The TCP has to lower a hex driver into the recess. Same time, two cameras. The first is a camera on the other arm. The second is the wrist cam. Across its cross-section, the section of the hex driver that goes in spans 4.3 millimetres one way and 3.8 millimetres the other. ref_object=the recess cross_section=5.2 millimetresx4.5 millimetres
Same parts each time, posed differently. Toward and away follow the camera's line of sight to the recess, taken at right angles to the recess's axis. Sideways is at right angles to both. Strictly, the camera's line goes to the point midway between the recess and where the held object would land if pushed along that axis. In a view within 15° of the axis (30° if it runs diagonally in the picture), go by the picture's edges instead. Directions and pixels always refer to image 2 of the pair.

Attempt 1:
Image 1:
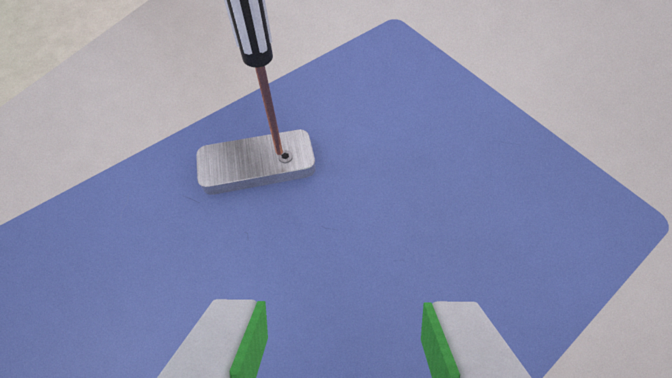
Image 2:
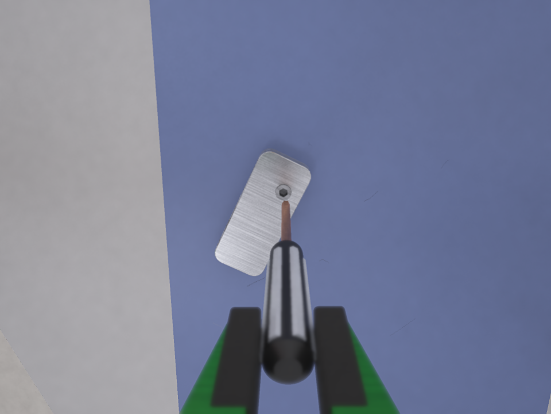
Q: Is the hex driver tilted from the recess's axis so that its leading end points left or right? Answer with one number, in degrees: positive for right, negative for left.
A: 0

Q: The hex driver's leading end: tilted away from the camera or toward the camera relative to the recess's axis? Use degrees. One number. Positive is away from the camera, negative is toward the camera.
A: 0

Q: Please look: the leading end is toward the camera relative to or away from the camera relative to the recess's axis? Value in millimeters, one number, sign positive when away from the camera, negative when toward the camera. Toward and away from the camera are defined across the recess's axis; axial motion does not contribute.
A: 3.9

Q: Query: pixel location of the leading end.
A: [285, 203]

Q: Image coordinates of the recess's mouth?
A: [283, 192]

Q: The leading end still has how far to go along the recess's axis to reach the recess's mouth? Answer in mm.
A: 8.4 mm

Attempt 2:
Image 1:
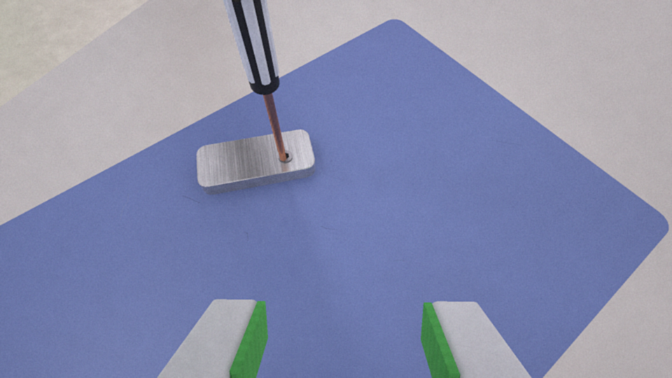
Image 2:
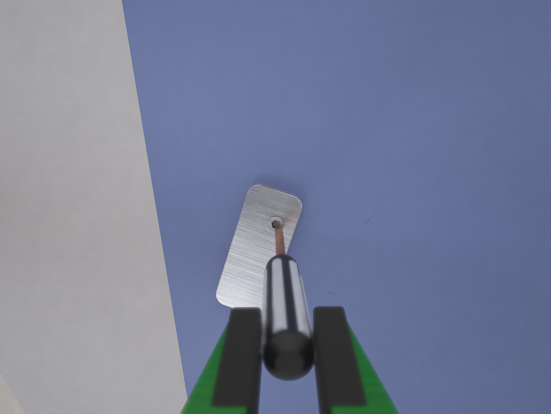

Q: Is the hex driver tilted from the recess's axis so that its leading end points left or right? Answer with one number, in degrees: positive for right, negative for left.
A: -6

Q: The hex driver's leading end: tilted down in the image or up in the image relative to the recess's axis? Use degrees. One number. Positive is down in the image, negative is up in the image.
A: -3

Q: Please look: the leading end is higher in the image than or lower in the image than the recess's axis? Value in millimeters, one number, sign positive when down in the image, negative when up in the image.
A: 2.1

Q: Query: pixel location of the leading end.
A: [278, 228]

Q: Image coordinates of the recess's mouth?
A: [275, 224]

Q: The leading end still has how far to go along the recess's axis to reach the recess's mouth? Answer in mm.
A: 0.9 mm

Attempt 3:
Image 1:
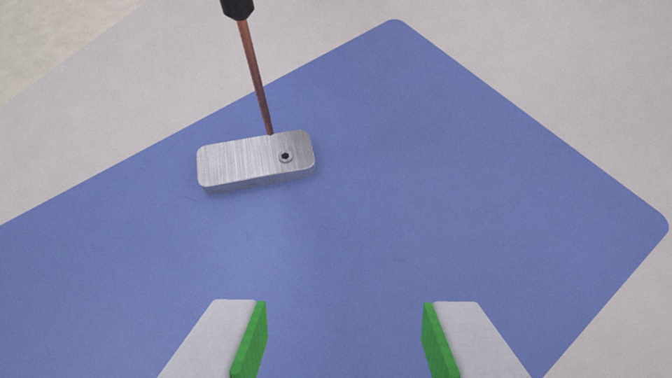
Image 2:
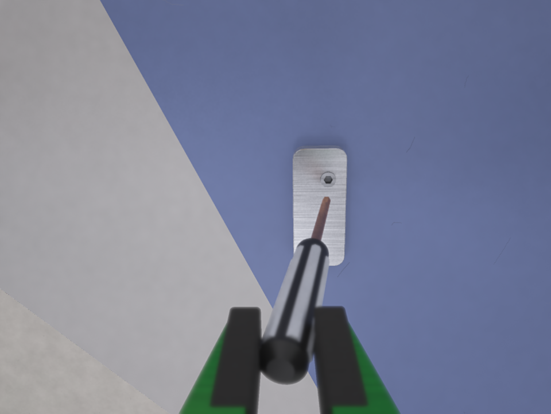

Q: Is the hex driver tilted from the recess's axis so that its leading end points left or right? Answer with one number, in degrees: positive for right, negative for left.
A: 8

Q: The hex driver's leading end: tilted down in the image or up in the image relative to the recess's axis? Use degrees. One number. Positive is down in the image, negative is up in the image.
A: -1

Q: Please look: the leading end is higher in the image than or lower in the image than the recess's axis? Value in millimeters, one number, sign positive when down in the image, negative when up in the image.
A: 5.7

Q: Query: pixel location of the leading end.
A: [326, 200]

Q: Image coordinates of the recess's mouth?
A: [328, 179]

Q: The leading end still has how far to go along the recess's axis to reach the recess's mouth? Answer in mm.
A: 21.3 mm

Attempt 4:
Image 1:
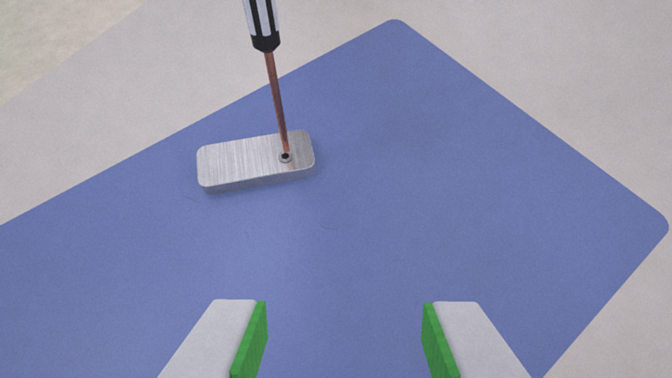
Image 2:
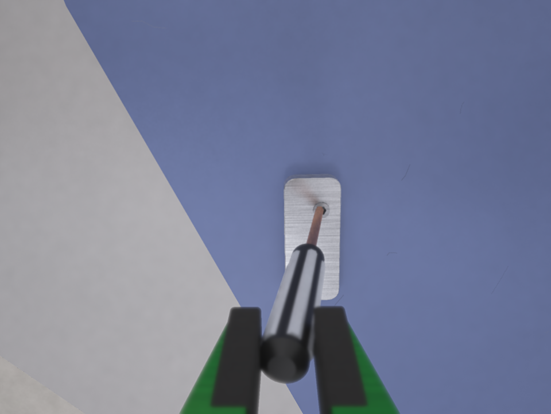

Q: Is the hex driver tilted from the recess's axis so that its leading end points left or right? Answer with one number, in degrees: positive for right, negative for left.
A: 9

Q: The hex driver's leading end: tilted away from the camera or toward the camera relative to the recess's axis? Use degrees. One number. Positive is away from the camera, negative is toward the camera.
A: 3

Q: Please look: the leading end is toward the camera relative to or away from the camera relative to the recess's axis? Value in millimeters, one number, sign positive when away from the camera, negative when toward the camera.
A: -1.9

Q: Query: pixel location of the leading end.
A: [319, 209]

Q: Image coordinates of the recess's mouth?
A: [321, 210]

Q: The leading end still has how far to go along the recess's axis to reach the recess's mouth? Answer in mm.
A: 3.2 mm

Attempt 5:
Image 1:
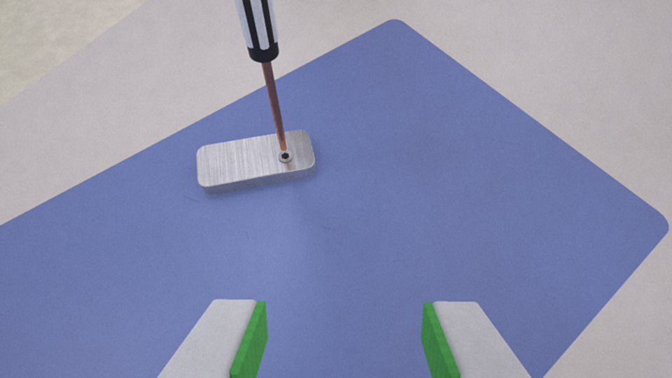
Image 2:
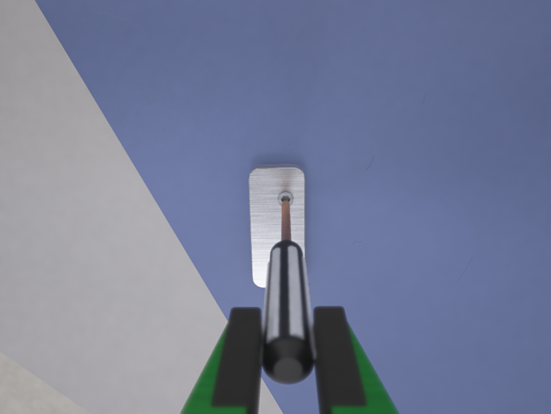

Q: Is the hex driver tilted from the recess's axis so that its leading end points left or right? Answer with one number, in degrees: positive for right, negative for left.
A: 0

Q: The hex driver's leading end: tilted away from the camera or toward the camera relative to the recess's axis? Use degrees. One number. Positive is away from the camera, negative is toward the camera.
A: 0

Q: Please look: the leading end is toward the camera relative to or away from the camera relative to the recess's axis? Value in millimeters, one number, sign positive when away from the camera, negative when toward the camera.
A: 0.0

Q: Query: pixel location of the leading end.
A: [285, 203]

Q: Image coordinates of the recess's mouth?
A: [285, 199]

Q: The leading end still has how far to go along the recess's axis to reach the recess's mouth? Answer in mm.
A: 7.9 mm

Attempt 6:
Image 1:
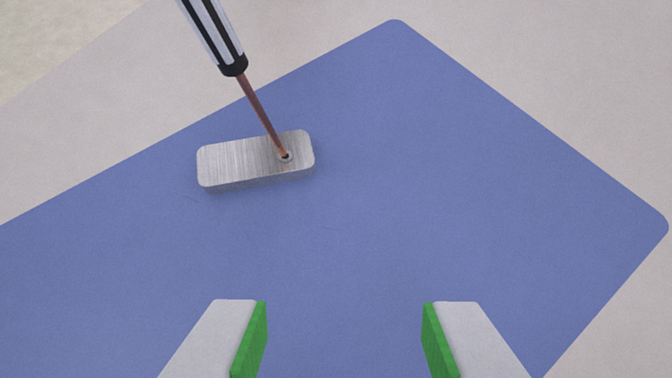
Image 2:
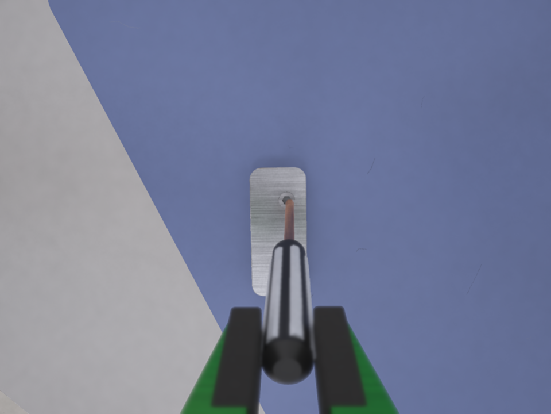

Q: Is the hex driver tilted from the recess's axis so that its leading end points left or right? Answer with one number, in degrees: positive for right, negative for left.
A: 1

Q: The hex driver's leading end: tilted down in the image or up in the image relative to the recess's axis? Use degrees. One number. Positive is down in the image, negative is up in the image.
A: -11

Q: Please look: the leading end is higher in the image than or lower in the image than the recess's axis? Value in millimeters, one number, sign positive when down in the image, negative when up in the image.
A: 0.7

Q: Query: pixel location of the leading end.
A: [289, 202]

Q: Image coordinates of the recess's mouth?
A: [286, 200]

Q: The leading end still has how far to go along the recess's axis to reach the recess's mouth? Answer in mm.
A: 4.5 mm
